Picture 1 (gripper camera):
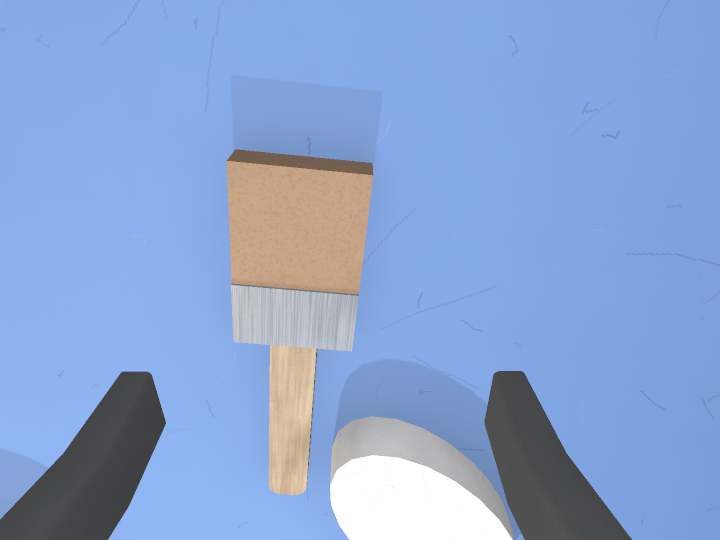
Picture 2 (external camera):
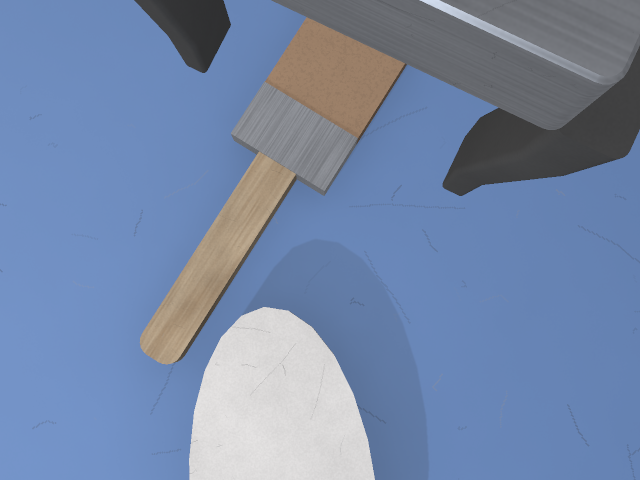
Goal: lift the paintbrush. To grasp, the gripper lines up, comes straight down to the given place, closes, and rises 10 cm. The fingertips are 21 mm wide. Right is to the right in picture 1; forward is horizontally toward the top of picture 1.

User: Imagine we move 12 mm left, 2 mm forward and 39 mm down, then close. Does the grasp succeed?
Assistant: No.
